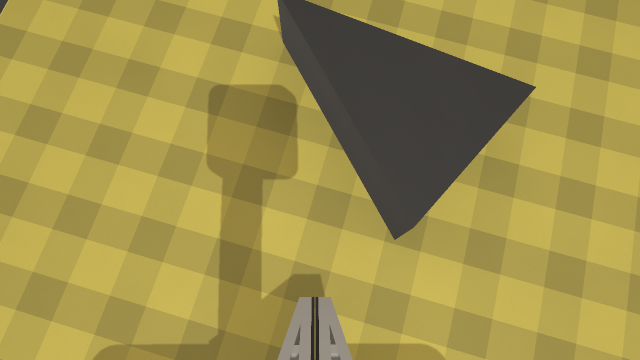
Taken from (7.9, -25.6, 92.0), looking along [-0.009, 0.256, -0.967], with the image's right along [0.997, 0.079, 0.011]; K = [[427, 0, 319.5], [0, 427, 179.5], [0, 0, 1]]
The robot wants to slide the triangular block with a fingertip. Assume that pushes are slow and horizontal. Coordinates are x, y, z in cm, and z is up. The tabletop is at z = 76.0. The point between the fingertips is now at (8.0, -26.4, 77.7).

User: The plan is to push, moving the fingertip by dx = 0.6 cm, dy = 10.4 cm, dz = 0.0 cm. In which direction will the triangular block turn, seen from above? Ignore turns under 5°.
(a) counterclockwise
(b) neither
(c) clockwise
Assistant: c

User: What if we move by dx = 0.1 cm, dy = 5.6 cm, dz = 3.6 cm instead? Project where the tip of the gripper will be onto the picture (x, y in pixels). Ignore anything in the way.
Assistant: (336, 109)

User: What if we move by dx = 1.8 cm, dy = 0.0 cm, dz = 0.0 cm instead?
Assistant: (372, 324)
